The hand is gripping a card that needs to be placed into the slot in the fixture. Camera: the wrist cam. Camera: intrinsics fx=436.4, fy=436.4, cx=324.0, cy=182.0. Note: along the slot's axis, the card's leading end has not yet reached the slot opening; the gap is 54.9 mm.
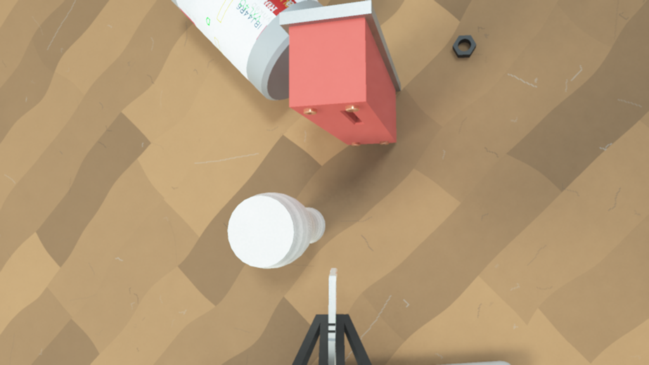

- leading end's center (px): (333, 271)
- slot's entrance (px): (353, 118)
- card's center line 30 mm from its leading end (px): (332, 362)
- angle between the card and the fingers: 56°
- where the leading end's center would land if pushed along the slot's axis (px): (331, 112)
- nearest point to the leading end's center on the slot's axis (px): (354, 267)
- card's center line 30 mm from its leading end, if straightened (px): (334, 361)

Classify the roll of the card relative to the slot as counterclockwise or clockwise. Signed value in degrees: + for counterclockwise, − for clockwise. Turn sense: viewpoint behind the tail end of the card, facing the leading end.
-13

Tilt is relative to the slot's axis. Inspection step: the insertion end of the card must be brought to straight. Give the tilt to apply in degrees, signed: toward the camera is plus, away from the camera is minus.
2°

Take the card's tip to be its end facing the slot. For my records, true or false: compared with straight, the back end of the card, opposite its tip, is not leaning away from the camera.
True

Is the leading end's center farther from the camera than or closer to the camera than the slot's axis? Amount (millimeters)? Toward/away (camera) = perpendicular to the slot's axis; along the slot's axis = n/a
closer, 10 mm

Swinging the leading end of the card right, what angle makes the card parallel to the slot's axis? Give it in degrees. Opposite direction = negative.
-1
